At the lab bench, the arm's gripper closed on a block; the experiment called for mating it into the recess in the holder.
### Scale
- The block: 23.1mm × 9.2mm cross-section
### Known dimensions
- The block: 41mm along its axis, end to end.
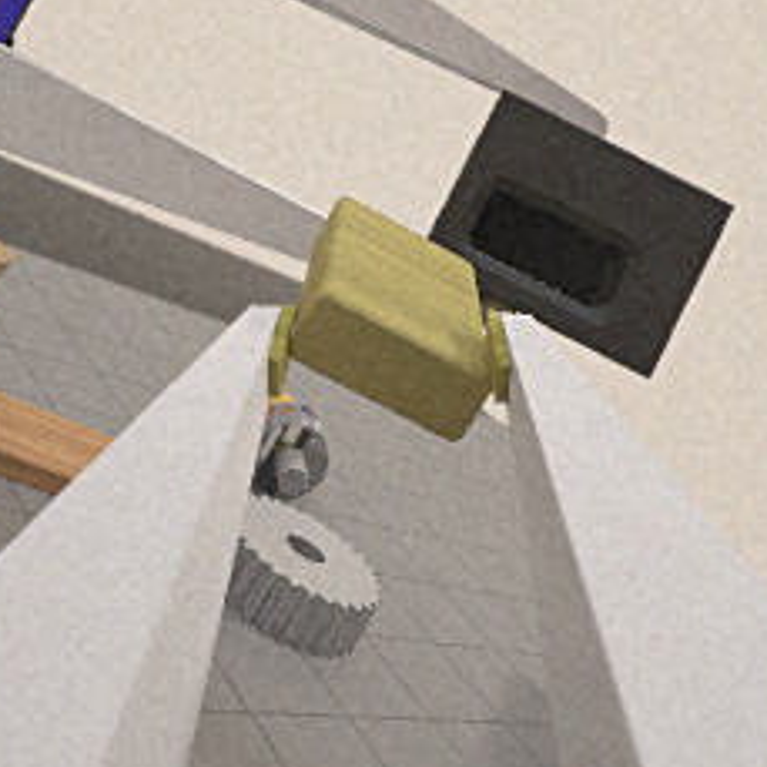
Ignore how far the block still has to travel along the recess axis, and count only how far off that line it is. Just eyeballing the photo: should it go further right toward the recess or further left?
It should go further right.

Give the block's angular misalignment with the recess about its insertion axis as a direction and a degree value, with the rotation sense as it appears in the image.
clockwise 2.6 deg

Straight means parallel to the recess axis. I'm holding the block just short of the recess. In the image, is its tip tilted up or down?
Up

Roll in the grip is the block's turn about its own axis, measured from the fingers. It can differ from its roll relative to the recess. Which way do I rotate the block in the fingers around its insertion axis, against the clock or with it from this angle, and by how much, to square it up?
Against the clock, 27.6°

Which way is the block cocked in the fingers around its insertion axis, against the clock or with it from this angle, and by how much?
With the clock, 27.6°
